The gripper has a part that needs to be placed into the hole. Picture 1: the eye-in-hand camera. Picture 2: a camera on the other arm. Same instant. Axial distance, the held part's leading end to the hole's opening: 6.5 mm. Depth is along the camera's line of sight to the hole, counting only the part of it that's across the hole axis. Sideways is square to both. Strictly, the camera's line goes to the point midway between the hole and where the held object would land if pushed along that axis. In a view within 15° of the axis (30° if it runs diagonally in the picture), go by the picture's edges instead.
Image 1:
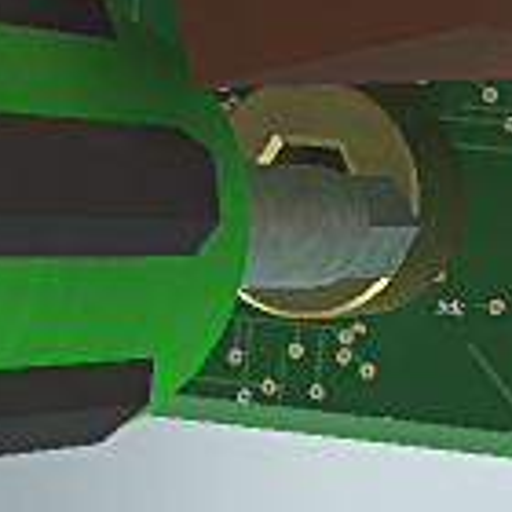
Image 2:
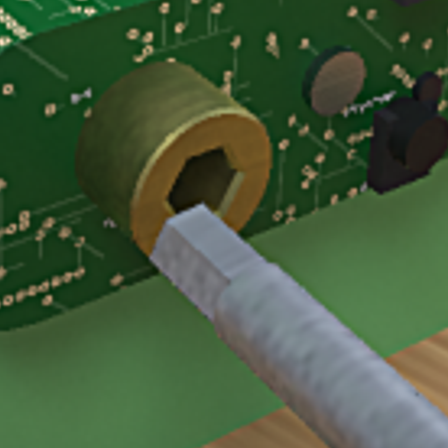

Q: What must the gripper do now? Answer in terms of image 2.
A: Roll the part 5° clockwise, as seen from its tail end. Move the part 5 mm up in the image and 6 mm away from the camera. Then push it straight in.

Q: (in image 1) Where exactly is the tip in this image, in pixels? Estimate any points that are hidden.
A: [368, 226]

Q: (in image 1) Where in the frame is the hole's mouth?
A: [303, 198]

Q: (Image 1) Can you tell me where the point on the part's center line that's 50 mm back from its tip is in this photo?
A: [36, 221]

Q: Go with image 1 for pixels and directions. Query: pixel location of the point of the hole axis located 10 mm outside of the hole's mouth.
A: [247, 198]

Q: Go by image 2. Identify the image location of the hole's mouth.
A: [205, 188]

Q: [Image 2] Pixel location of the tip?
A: [182, 238]

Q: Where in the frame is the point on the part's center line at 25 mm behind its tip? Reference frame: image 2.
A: [369, 415]

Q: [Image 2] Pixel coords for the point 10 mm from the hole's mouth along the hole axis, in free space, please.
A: [270, 244]

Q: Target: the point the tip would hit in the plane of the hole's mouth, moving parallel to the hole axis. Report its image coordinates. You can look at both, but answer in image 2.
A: [141, 201]

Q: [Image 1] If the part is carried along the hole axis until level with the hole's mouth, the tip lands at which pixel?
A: [402, 226]

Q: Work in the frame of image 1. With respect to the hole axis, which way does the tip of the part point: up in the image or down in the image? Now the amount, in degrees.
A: down, 1°

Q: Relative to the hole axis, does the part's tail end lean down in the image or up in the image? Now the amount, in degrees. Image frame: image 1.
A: up, 1°
